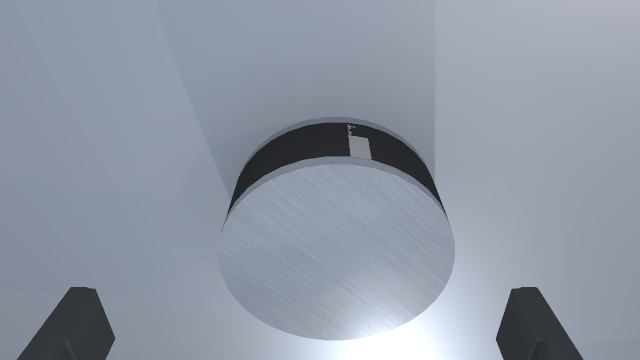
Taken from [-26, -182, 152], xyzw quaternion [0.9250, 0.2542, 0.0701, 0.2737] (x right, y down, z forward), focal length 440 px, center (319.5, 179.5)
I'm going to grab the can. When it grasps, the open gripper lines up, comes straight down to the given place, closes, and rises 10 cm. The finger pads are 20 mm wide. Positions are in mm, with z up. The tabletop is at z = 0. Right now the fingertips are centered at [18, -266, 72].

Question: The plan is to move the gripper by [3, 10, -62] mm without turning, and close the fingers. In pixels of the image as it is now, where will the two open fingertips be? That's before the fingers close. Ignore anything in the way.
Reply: [190, 170] and [472, 169]

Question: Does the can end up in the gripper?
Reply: Yes
